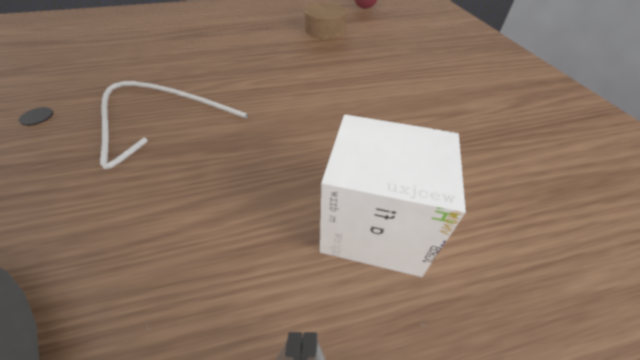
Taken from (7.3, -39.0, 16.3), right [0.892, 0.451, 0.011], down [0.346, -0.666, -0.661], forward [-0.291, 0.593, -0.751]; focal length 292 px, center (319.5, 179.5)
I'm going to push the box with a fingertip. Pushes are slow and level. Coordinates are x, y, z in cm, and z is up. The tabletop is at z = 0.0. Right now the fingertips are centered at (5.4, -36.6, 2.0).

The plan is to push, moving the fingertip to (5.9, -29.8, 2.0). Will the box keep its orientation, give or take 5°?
Yes.
